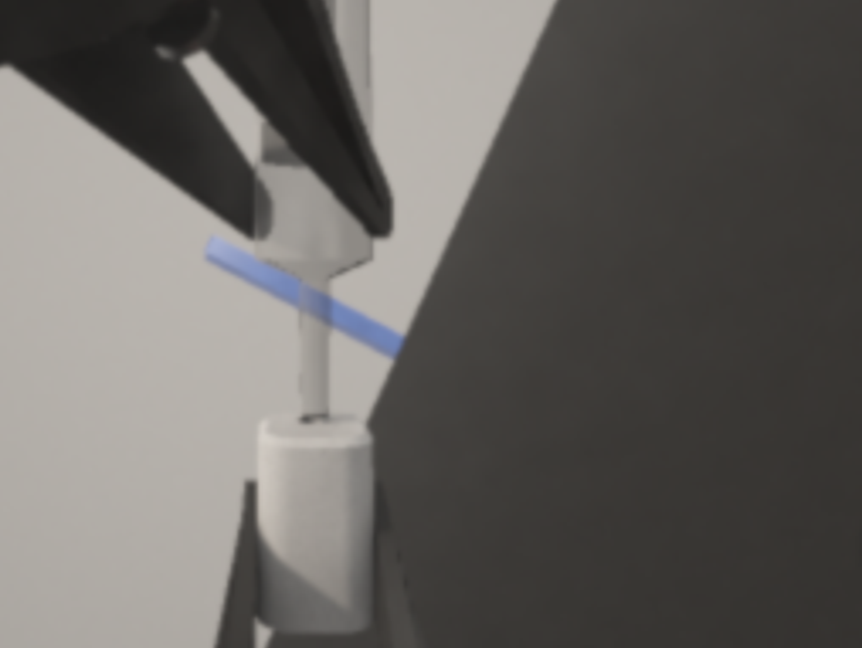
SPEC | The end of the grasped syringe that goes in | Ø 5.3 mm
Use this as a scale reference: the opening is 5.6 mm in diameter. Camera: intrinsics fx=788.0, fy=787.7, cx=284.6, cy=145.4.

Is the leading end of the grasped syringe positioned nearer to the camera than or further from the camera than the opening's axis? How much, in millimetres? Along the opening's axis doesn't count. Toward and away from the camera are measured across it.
Unclear from this view: probably between 8 mm nearer and 3 mm further. I'd look again from closer, or from another side.

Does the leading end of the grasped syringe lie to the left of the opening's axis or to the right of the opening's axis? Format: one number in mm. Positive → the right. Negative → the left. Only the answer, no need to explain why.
0
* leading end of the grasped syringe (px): [315, 415]
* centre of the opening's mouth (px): [315, 420]
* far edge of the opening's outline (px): [315, 416]
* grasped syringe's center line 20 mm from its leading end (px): [314, 284]
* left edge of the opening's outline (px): [297, 420]
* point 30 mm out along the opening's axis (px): [314, 225]
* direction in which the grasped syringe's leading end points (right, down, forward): [0.00, 0.99, -0.14]

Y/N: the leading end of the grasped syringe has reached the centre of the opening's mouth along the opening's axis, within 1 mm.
yes
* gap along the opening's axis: 1 mm
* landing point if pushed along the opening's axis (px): [315, 420]
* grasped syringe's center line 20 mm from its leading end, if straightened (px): [314, 284]
